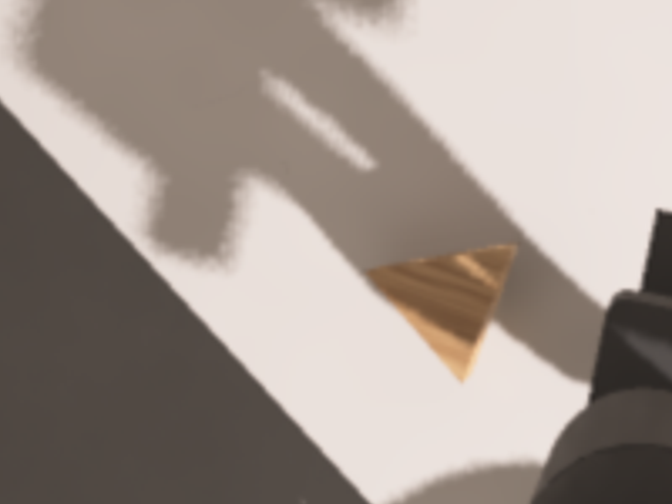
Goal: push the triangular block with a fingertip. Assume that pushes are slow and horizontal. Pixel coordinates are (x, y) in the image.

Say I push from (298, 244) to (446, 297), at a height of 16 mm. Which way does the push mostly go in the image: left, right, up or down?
right

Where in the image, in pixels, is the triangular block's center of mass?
(451, 297)

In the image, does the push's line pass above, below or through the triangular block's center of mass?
Through it

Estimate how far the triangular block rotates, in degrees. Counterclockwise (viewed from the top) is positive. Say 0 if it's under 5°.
0
